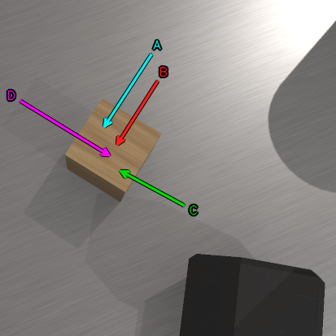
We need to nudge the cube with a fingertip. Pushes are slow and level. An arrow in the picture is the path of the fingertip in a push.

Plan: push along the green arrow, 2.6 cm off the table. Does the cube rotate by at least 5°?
Yes
